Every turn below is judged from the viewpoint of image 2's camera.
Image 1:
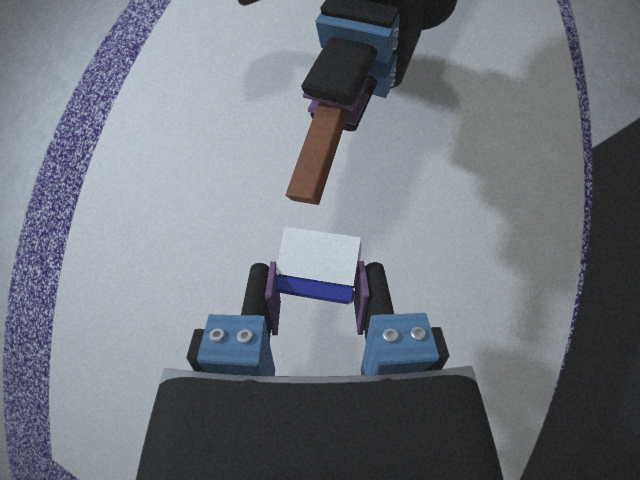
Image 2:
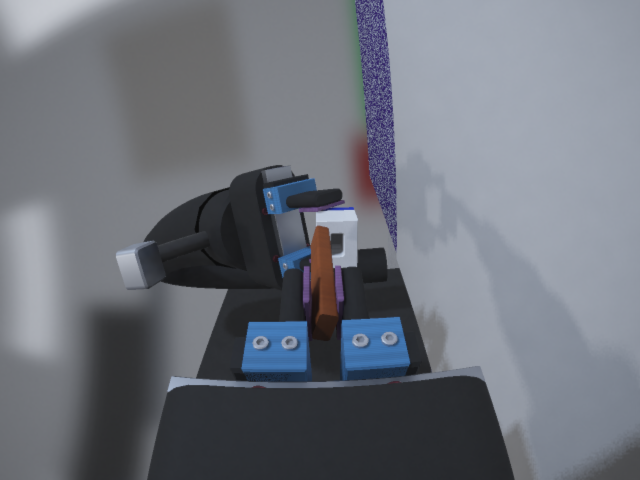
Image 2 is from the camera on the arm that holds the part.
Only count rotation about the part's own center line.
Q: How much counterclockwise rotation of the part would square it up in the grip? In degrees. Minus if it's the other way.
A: +16
